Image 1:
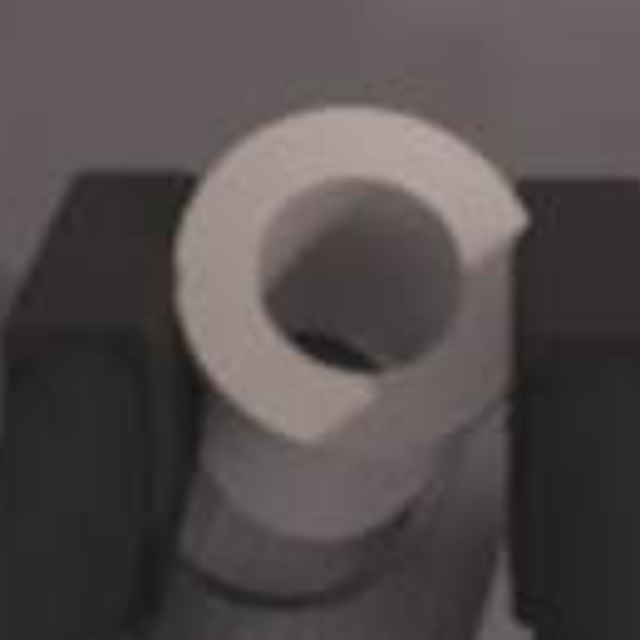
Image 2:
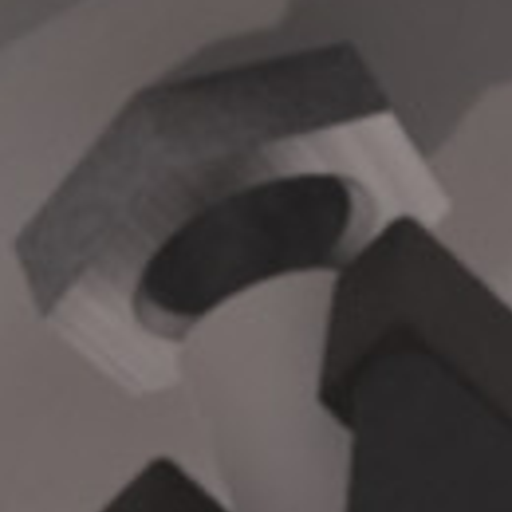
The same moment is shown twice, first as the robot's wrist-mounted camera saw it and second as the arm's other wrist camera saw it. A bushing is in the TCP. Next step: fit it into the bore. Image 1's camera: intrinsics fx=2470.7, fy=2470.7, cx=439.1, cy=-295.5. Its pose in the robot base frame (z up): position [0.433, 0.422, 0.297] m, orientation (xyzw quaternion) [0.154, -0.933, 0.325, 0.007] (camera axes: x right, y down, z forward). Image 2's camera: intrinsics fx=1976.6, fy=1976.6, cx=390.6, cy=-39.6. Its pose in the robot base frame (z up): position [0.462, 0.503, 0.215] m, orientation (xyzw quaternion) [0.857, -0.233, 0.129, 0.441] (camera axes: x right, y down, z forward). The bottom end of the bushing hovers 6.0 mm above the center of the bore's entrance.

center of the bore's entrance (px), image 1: (286, 447)
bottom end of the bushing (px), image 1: (318, 418)
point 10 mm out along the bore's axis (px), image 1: (296, 391)
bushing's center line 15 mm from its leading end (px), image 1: (344, 327)
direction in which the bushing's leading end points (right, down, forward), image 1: [-0.15, 0.60, 0.79]
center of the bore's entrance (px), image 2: (257, 260)
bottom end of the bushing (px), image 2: (268, 330)
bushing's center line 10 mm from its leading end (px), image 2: (315, 435)
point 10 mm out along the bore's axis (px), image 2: (305, 357)
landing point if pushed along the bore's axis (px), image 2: (240, 272)
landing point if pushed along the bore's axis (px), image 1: (312, 451)

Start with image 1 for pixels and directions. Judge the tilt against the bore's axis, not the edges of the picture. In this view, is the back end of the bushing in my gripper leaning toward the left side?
No

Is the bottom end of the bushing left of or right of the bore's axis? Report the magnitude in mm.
1.8 mm right

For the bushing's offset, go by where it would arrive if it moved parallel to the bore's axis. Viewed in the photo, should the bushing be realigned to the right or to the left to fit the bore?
Left

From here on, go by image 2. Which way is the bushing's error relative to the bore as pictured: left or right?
Left

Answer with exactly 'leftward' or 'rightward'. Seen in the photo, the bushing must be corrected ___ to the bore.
rightward

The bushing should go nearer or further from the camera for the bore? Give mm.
Nearer, 0.6 mm.
